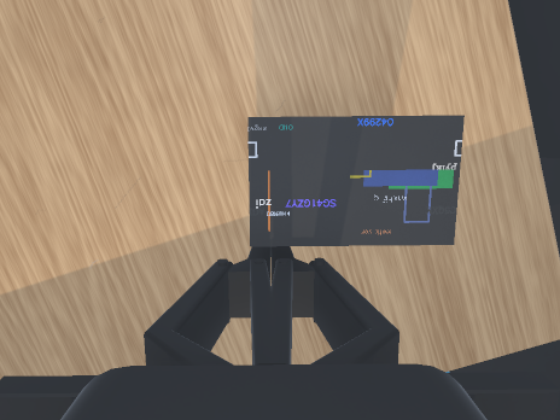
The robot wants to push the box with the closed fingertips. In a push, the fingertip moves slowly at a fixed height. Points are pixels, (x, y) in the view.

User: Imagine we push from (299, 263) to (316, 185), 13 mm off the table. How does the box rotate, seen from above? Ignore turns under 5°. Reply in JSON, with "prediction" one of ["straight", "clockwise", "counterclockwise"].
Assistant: {"prediction": "straight"}
